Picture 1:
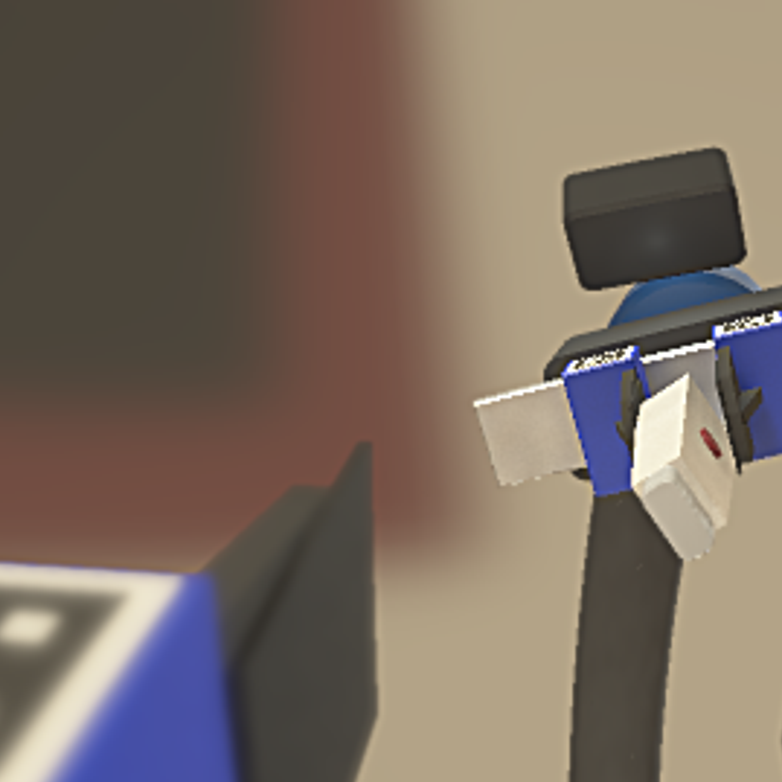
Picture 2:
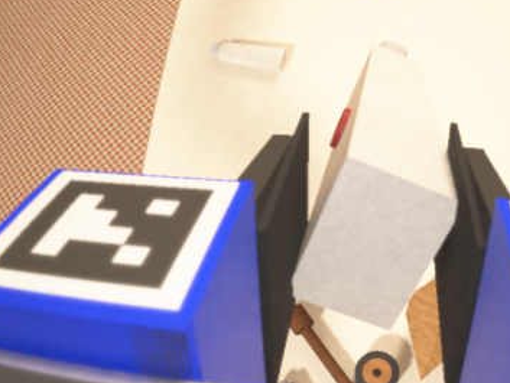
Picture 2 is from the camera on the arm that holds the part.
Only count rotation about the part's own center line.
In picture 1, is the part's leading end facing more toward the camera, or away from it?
toward
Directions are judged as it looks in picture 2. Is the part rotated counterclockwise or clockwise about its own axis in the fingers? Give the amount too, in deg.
clockwise, 20°
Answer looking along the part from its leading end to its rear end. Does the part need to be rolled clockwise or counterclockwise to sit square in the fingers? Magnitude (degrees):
clockwise, 20°
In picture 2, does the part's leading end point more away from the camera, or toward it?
away
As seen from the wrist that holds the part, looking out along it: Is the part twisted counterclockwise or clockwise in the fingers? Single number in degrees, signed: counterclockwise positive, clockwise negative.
-20
